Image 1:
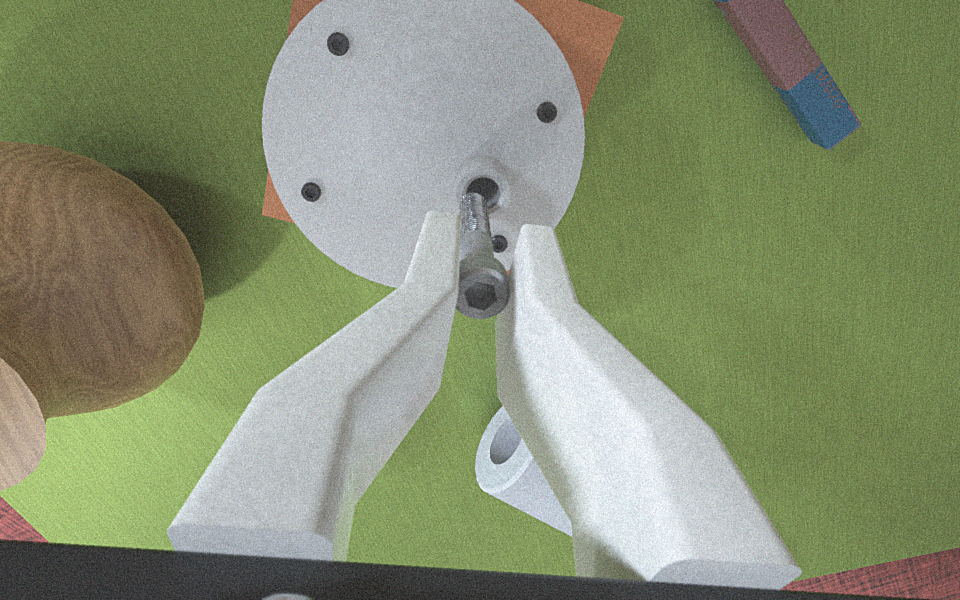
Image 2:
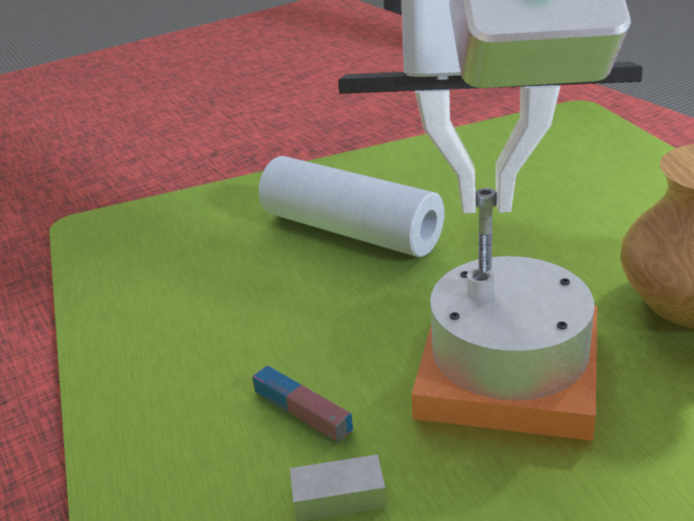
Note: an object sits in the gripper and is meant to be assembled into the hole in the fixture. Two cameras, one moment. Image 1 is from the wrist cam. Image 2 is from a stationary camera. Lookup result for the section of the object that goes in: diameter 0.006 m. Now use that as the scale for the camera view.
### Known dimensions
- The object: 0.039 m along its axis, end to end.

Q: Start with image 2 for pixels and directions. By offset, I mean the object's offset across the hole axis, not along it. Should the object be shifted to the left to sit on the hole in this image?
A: Yes
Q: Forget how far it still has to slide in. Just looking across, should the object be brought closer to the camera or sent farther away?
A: closer
